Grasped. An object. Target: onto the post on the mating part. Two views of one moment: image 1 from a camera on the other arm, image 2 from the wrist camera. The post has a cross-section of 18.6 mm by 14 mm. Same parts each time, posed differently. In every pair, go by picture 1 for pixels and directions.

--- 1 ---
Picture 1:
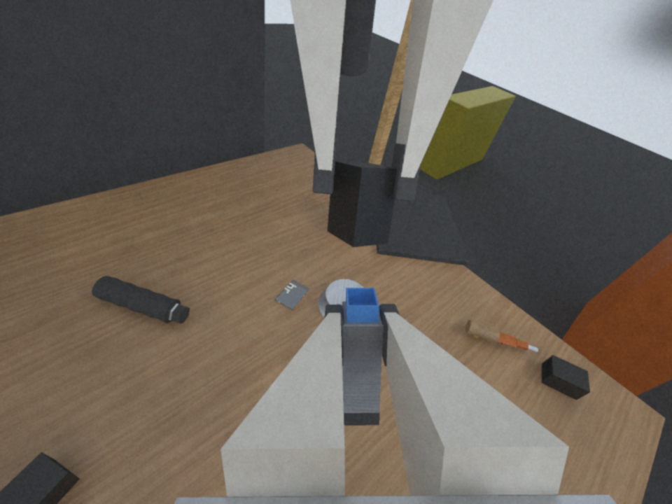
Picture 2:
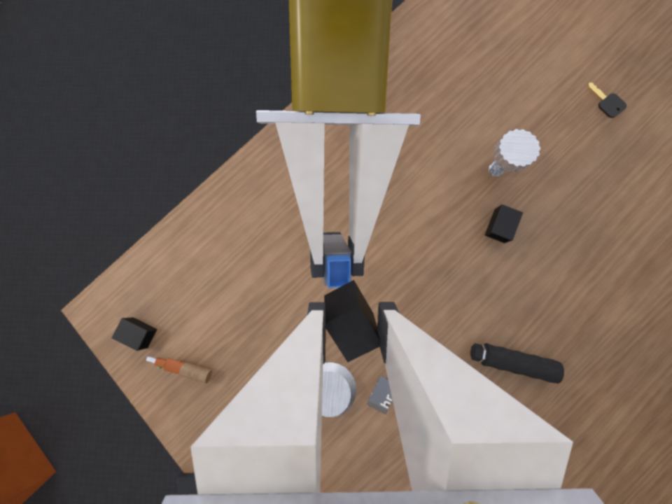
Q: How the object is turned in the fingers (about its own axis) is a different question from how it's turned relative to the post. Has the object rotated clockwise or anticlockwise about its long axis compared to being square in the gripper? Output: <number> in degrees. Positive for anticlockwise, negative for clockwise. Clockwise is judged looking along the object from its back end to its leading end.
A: 30
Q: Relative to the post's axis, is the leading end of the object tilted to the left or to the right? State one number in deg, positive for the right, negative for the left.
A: -6
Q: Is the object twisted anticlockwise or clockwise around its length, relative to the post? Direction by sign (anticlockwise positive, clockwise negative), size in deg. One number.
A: 30
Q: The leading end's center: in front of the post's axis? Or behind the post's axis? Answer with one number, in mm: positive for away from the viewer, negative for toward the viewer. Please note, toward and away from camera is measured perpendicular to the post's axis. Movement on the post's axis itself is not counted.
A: 8
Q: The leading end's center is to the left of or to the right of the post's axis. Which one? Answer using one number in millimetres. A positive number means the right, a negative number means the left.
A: -3

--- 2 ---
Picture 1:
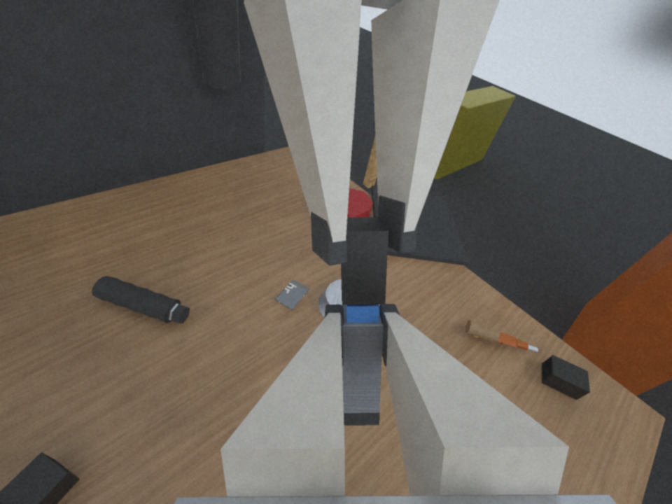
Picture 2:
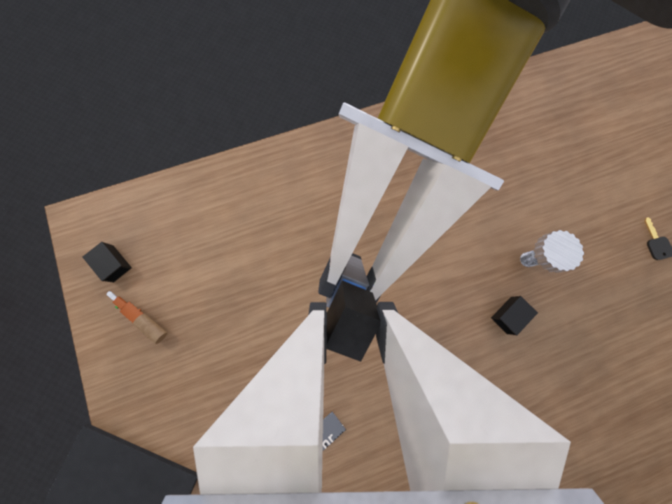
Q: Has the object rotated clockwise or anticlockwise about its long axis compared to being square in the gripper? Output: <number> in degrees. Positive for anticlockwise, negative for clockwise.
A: -24
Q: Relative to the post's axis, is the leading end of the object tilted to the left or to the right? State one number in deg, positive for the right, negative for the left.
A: 0
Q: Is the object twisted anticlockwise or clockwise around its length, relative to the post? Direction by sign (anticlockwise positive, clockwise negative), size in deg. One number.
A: 0
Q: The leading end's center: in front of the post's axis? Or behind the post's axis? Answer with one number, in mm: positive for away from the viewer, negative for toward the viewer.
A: 0
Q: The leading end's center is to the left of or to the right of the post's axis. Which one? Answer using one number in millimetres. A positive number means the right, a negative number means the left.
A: 0

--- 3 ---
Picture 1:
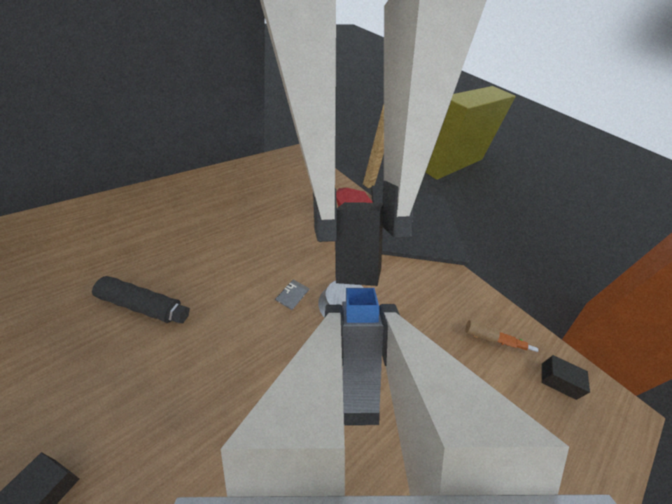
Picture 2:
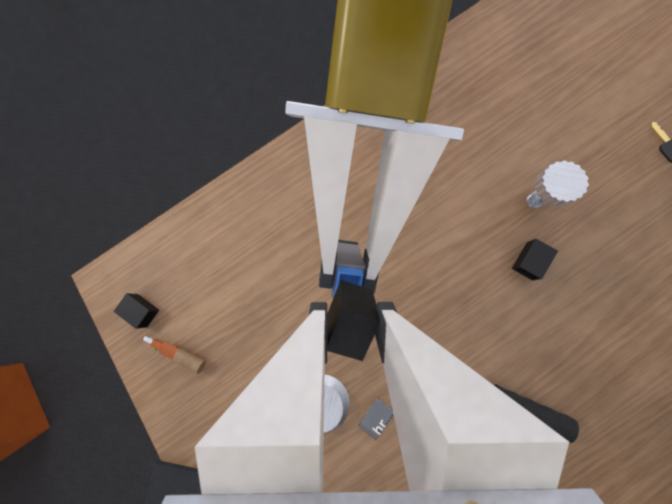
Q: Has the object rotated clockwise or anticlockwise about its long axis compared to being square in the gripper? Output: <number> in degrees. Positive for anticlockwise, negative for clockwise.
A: -19
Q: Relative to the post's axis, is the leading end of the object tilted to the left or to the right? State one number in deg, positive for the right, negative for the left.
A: 0
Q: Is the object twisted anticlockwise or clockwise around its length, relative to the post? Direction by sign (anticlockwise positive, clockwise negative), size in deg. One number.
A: -11
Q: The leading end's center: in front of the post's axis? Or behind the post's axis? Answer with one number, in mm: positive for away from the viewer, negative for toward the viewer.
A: 5
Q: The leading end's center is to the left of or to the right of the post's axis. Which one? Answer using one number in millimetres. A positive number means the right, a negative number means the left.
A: -1

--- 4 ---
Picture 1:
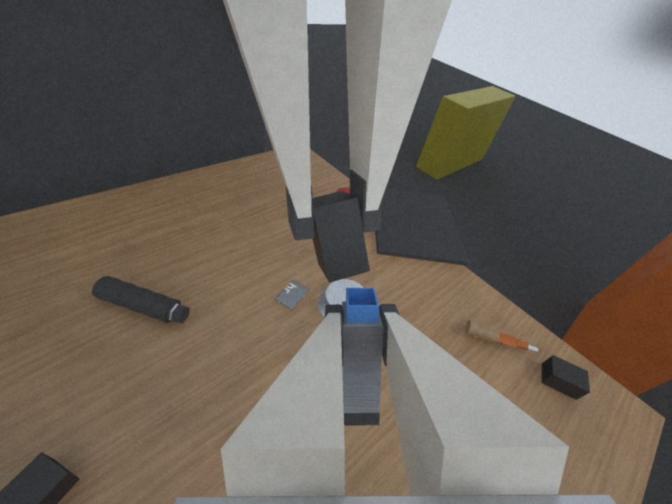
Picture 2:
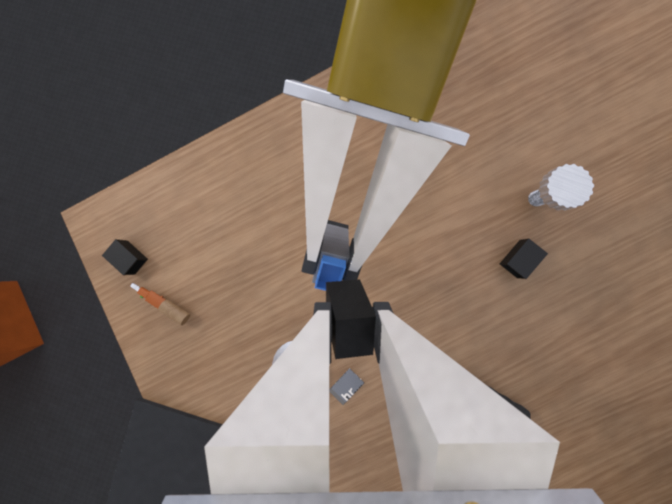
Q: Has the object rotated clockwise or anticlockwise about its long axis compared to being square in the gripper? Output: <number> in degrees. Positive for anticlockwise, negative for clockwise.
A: 0
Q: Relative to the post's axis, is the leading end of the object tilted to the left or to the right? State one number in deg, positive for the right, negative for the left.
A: 10
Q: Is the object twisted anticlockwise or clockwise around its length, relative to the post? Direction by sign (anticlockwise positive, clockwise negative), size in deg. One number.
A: 15
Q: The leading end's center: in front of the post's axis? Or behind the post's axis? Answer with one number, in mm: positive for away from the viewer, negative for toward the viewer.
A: 3
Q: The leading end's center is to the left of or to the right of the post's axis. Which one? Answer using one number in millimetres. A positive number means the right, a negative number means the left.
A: -9

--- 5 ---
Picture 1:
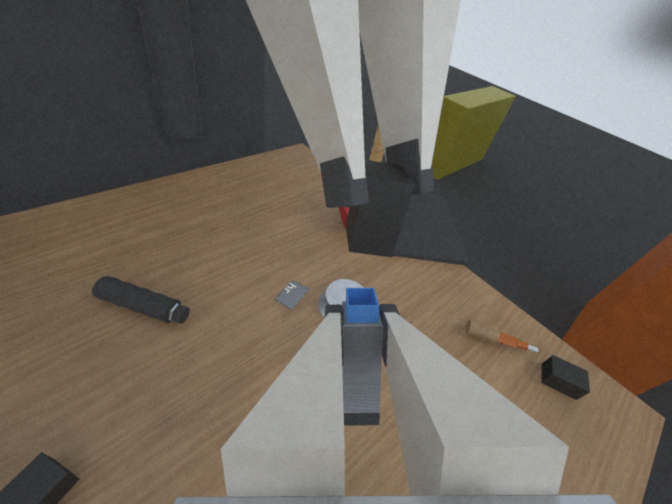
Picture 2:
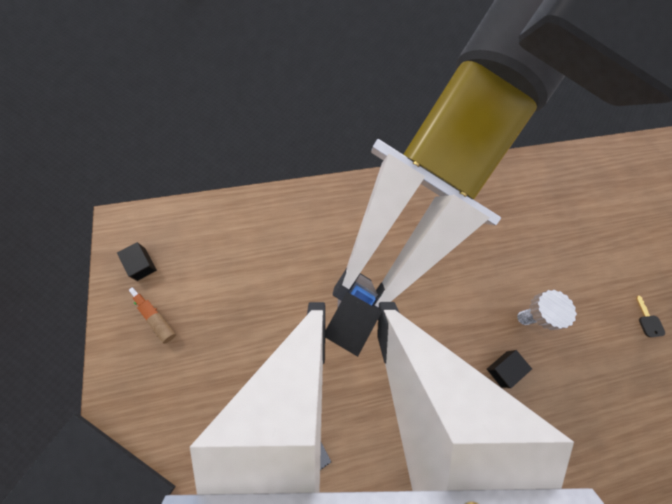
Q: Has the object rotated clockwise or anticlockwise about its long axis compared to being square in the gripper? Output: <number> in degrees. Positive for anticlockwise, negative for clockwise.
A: -30
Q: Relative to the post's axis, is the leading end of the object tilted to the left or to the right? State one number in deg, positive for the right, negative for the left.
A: -12
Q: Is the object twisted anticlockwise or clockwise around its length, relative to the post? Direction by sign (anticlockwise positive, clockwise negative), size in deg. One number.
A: 3
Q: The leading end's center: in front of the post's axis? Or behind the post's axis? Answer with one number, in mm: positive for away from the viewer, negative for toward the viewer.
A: 4
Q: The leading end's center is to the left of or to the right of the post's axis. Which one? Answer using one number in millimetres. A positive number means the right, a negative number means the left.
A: 2

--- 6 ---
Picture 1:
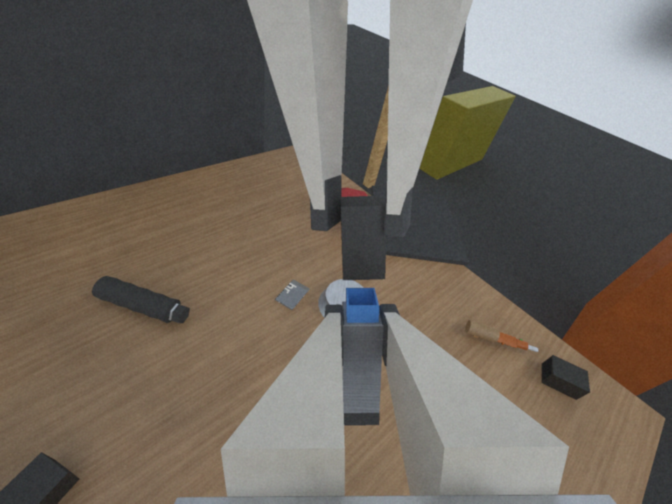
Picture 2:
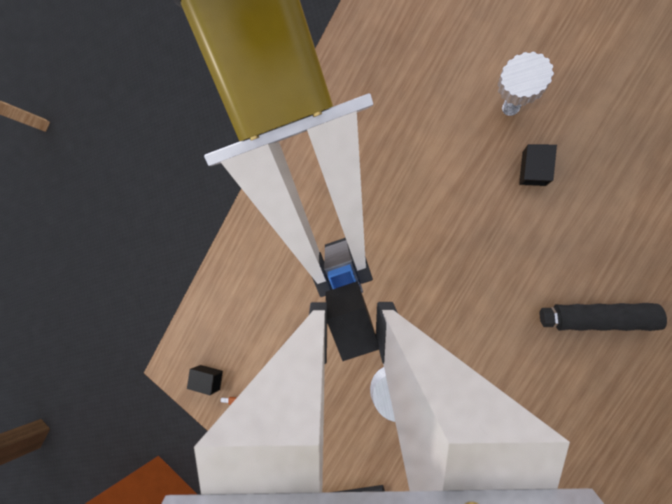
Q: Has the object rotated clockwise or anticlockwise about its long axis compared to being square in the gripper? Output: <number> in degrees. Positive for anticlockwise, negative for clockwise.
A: 19
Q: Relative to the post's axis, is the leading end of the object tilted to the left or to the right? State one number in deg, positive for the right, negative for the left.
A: 1
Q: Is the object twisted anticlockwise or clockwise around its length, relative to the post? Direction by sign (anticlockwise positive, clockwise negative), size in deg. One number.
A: 0
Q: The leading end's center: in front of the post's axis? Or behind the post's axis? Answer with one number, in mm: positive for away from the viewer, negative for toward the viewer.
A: 6
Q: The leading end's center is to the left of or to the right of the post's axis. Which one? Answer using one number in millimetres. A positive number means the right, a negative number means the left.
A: 0
